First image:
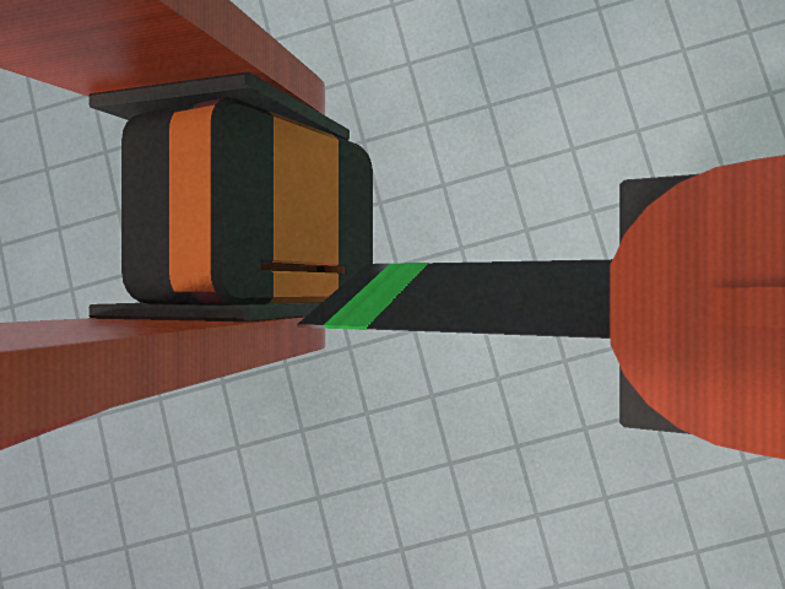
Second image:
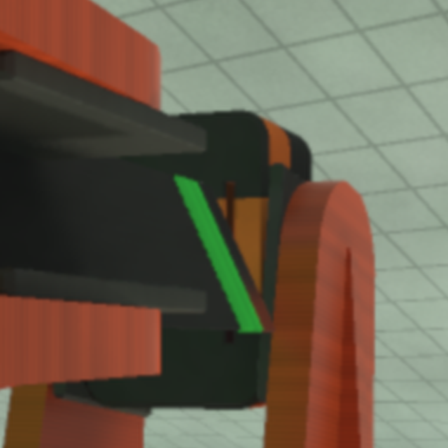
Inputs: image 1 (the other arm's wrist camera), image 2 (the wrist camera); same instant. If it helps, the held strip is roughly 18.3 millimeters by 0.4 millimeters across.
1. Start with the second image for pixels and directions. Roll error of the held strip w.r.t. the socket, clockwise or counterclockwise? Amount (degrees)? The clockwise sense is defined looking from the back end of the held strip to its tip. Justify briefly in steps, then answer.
Across its tip, its midline runs from [211, 190] to [273, 328]
Matched to the socket, that would run from [242, 180] to [241, 336]
So it's rolled about 26° counterclockwise
Answer: 26° counterclockwise

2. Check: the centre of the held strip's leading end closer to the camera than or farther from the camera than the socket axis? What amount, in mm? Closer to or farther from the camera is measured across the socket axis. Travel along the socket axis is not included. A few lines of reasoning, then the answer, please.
The second image: tip at [241, 258], socket at [229, 263]
The first image: tip at [335, 292], socket at [308, 268]
Let g be the gap along the axis, d the offset away from the second image's camera, and s the offset downward in the second image
s ≈ -0.7 mm
In the second image it looks -1.3 mm out along the axis: 0.4 g + 0.92 d + 0.01 s = -1.3
In the first image it looks 3.5 mm out along the axis: 0.8 g + 0.13 d - 0.58 s = 3.5
Solving: g = 4.4 mm, d = -3.3 mm
Answer: 3.3 mm closer

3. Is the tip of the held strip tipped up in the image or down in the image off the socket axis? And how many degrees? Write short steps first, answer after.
Tip at [241, 258]
30 mm back along its center line: [113, 235]
If it were straight, that would be at [113, 235]
The difference has a component of 0.0 px up in the image
At about 11.18 px/mm, that's 0.0 / 11.18 = 0.0 mm
Its back end leans asin(0.0 / 30) = 0° that way
Answer: 0°

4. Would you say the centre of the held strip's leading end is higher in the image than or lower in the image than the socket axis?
higher

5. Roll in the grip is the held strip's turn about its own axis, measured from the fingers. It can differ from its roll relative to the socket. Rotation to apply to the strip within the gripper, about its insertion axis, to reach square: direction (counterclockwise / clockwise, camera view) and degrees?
clockwise, 26°

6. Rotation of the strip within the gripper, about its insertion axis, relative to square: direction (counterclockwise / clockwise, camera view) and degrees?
counterclockwise, 26°

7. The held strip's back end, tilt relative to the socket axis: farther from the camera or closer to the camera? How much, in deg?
0°
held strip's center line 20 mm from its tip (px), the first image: [475, 293]
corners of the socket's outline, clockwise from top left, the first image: [262, 261], [346, 266], [346, 273], [262, 270]
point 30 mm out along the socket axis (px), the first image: [520, 264]
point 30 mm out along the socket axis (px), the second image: [104, 241]
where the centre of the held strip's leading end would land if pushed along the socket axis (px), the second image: [256, 261]
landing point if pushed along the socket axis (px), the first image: [308, 292]
